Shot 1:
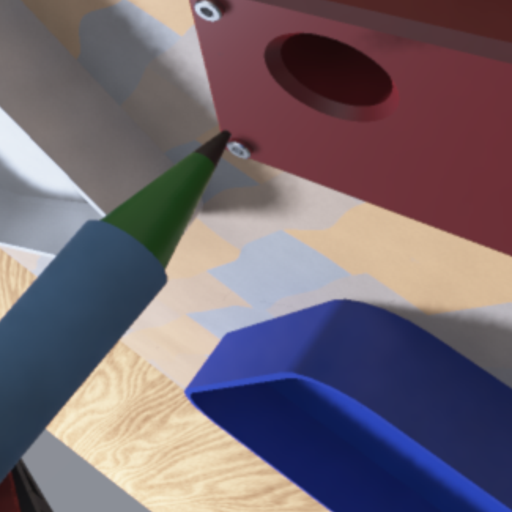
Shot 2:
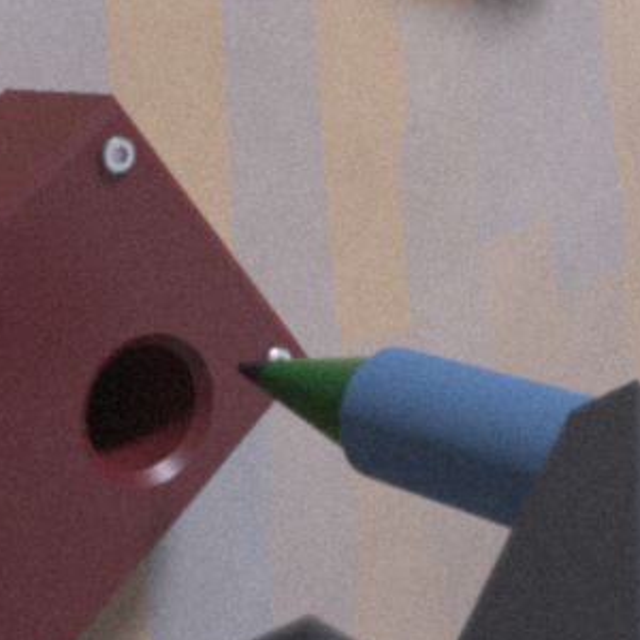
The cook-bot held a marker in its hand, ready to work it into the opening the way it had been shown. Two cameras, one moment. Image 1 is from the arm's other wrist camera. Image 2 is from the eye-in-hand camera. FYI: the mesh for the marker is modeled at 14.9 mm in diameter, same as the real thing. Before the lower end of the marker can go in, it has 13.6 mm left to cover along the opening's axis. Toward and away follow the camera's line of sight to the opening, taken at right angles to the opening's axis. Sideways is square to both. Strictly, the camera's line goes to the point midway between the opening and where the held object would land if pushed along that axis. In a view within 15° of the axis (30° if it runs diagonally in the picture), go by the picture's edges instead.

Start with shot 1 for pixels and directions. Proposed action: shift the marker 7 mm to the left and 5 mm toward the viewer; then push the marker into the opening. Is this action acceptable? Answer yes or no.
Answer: No. That move goes the wrong way. Swing the marker's tail end 3° to the right and 3° away from the viewer, pivoting on its leading end. Move the marker 7 mm to the right and 5 mm toward the viewer. Then push it straight in.
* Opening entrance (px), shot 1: x=328, y=78
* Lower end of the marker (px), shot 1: x=227, y=133
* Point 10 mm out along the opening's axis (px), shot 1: x=292, y=126
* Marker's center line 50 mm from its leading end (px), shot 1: x=28, y=365
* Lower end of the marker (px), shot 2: x=241, y=367
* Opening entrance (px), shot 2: x=149, y=410
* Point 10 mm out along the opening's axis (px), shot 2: x=190, y=425
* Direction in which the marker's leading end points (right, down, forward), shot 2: [-0.70, -0.03, 0.71]
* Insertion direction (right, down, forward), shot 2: [-0.66, 0.00, 0.75]
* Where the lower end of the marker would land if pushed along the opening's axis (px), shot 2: x=183, y=349
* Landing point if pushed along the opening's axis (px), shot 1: x=274, y=70
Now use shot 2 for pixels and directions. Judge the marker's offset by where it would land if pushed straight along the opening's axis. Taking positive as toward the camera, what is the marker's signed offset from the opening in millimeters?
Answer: -2 mm
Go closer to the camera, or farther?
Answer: Closer.
